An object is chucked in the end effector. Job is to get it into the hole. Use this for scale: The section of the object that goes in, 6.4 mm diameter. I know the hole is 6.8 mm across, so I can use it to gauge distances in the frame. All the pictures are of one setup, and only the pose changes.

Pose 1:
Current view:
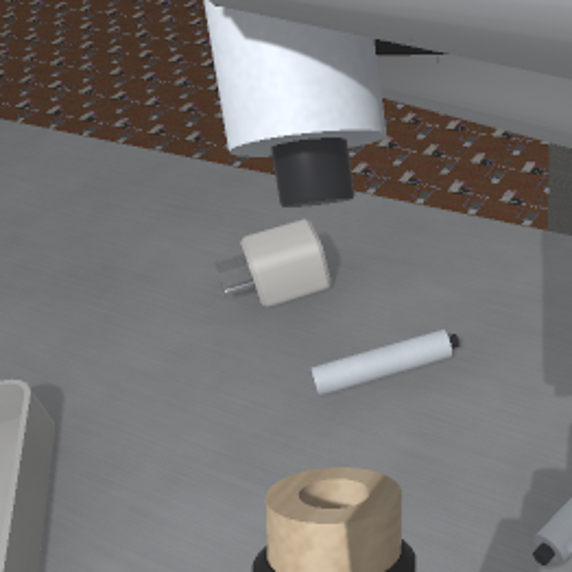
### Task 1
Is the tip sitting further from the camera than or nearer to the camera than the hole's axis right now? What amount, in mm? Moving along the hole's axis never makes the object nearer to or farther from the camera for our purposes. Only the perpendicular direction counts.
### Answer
Nearer, 0.8 mm
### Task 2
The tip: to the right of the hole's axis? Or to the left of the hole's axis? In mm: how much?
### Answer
Left, 1.1 mm
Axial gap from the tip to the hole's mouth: 27.3 mm

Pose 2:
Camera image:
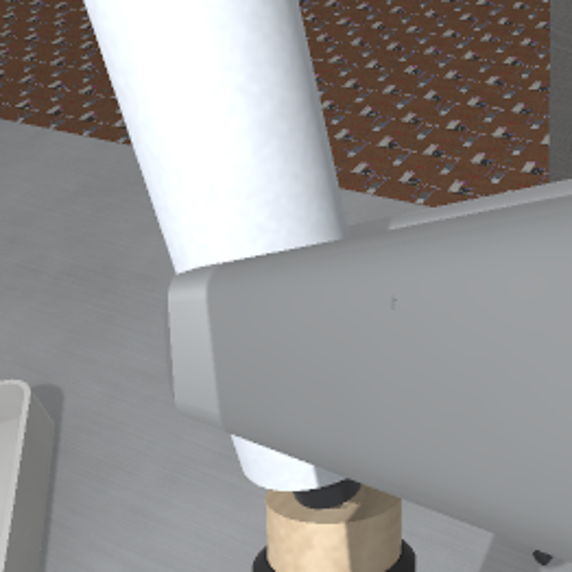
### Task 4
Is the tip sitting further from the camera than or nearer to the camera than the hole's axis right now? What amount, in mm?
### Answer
Nearer, 3.1 mm
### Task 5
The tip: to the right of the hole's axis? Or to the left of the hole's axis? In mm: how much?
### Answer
Left, 0.5 mm
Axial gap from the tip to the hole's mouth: 2.0 mm
